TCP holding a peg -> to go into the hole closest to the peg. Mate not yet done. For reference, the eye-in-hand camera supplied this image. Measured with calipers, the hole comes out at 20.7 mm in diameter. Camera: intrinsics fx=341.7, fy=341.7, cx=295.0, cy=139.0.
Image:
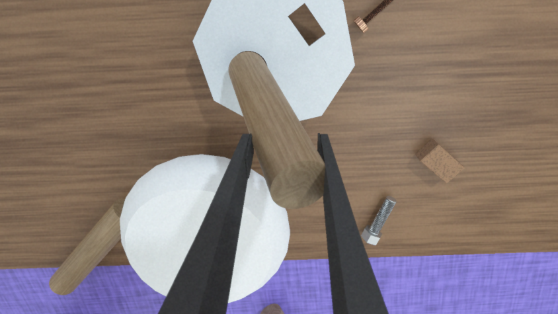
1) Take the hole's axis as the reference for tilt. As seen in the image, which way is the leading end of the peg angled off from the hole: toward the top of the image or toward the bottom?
top

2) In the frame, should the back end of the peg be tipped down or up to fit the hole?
up

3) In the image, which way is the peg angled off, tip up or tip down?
Tip up

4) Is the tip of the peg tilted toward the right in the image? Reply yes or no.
no

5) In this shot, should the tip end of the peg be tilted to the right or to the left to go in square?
It should be tilted to the right.

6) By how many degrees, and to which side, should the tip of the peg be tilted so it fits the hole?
17° to the right

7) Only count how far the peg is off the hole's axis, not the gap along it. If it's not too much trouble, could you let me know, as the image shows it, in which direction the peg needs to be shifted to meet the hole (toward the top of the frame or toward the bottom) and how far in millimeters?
Toward the bottom of the frame, 1.3 mm

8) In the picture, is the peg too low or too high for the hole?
It's too high in the picture.
